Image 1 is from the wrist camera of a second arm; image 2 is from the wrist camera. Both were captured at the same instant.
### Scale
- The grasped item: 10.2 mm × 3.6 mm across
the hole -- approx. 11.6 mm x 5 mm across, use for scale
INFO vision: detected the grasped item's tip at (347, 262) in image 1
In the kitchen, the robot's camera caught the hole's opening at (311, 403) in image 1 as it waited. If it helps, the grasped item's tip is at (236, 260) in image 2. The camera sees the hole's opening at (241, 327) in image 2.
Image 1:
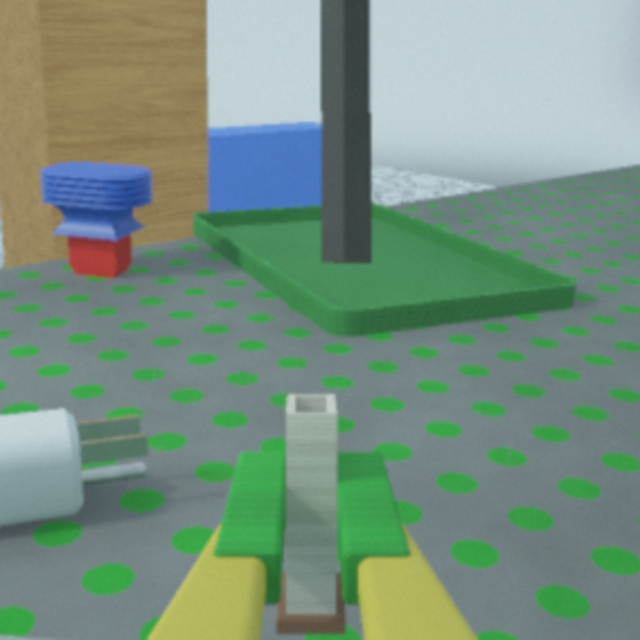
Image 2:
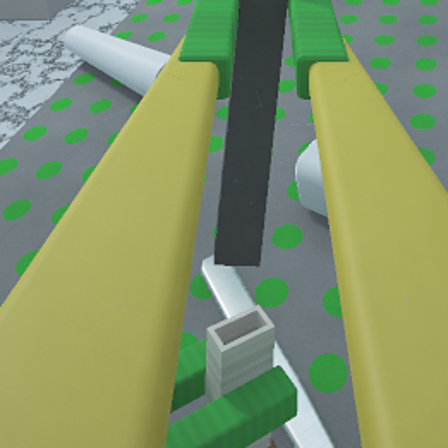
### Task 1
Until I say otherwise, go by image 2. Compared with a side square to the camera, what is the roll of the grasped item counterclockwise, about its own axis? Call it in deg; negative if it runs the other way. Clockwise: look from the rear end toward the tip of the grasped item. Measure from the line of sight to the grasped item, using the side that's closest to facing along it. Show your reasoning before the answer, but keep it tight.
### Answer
Across its tip, its midline runs from (213, 259) to (259, 260)
Square to the camera, that would run from (213, 257) to (259, 262)
So it's rolled about 7° counterclockwise
Answer: 7
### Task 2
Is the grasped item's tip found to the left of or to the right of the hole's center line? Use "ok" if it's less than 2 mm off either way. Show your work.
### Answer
Tip at (236, 260), hole at (241, 327)
Gap along the axis ≈ 22.2 mm
Pushed straight in, it lands at (233, 352)
Its miss has a component of 6.7 px left
Scale that way ≈ 4.36 px/mm
Offset = 6.7 / 4.36 = 1.5 mm
Answer: ok
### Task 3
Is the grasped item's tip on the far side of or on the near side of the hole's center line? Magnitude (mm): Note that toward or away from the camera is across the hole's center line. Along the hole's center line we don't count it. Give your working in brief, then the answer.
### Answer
Image 2: tip at (236, 260), hole at (241, 327)
Image 1: tip at (347, 262), hole at (311, 403)
Let g be the gap along the axis, d the offset away from image 2's camera, and s the offset to the right in image 2
s ≈ -1.5 mm
In image 2 it looks 11.9 mm out along the axis: 0.75 g + 0.66 d = 11.9
In image 1 it looks 5.3 mm across the axis (right is positive): -0.86 d + 0.51 s = 5.3
Solving: g = 22.1 mm, d = -7.1 mm
Answer: 7.1 mm to the near side
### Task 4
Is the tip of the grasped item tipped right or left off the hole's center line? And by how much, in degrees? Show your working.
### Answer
Tip at (236, 260)
50 mm back along its center line: (259, 38)
If it were straight, that would be at (243, 41)
The difference has a component of 16.0 px right
At about 4.65 px/mm, that's 16.0 / 4.65 = 3.4 mm
Its rear end leans asin(3.4 / 50) = 4° that way, so its tip points left
Answer: 4° left
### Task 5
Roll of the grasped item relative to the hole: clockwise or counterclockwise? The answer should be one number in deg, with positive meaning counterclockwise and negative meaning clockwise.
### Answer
-27
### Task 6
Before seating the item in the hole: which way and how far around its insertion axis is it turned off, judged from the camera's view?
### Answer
clockwise 27°
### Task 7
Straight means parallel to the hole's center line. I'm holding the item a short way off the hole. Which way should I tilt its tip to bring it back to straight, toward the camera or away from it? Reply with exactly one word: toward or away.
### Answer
away
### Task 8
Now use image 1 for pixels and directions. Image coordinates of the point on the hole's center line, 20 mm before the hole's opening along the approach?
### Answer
(311, 275)
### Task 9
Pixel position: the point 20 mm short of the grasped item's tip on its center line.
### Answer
(346, 126)
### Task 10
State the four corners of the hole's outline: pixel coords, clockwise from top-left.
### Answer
(295, 395), (326, 395), (328, 412), (294, 412)
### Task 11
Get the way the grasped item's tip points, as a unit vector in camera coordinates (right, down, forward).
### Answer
[0.00, 1.00, 0.03]
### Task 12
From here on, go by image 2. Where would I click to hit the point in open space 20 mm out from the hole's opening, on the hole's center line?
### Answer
(243, 247)
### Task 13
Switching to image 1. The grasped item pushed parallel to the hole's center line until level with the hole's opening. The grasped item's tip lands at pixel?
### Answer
(346, 410)
